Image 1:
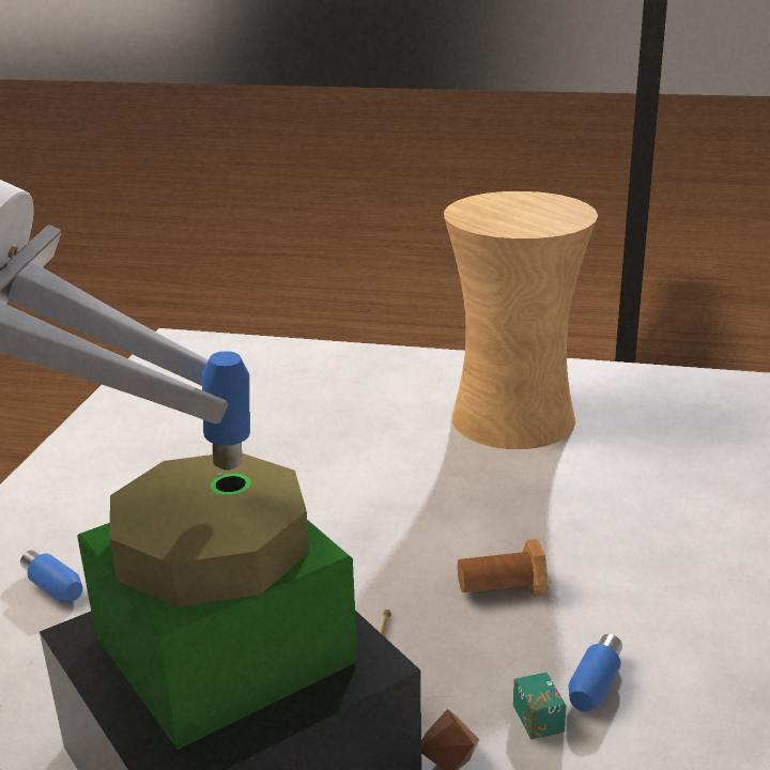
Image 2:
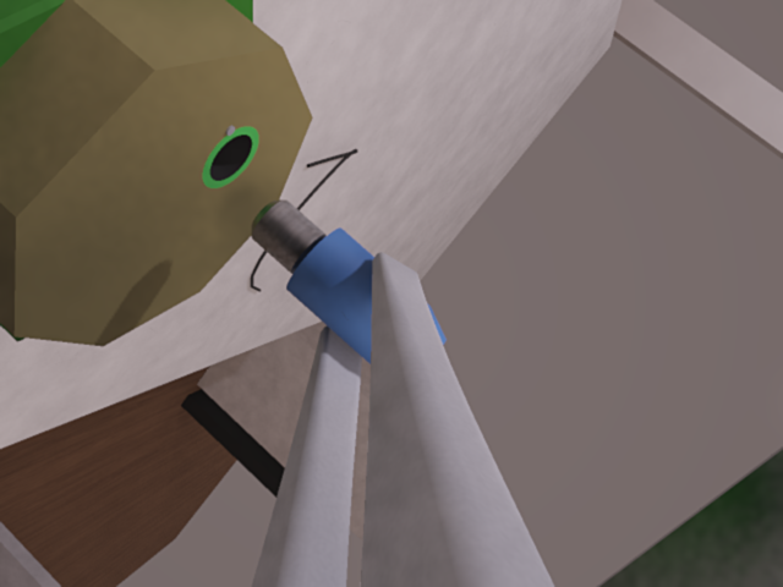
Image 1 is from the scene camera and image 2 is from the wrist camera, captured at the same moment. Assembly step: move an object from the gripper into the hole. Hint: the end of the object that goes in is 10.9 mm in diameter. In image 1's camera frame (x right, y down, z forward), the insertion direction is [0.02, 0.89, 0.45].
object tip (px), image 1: [227, 464]
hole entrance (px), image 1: [230, 484]
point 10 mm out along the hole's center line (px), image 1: [228, 461]
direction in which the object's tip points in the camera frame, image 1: [-0.06, 0.87, 0.50]
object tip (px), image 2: [264, 214]
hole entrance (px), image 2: [231, 158]
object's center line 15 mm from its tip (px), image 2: [318, 262]
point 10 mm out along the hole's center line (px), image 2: [266, 188]
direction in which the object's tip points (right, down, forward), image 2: [-0.75, -0.66, 0.04]
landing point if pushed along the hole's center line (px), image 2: [223, 178]
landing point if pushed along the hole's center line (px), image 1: [230, 491]
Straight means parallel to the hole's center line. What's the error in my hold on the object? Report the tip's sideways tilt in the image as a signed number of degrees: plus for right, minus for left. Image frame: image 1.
-4°
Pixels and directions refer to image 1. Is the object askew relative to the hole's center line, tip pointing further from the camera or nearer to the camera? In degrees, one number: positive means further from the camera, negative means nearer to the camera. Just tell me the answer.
4
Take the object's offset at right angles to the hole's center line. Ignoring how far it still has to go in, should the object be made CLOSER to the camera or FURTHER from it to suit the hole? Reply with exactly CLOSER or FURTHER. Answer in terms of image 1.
FURTHER
